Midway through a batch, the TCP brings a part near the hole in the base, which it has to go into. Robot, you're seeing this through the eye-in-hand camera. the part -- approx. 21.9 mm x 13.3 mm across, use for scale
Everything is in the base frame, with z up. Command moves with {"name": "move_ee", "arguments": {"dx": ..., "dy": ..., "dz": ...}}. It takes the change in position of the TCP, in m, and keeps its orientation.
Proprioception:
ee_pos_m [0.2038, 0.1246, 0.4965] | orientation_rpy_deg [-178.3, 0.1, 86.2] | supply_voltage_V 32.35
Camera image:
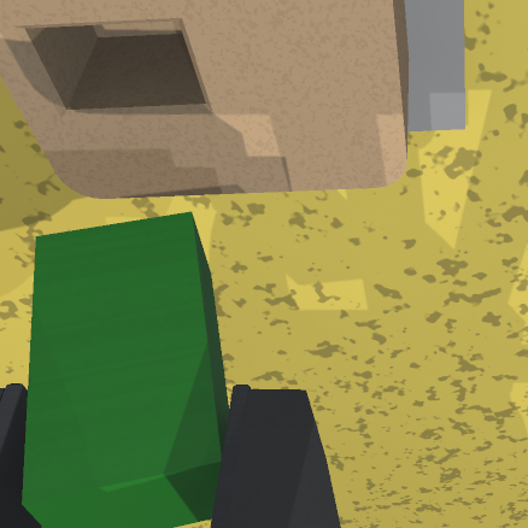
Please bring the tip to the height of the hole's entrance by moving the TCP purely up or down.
{"name": "move_ee", "arguments": {"dx": 0.0000, "dy": 0.0000, "dz": -0.0205}}
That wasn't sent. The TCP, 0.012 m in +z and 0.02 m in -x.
{"name": "move_ee", "arguments": {"dx": -0.0200, "dy": 0.0000, "dz": 0.0120}}
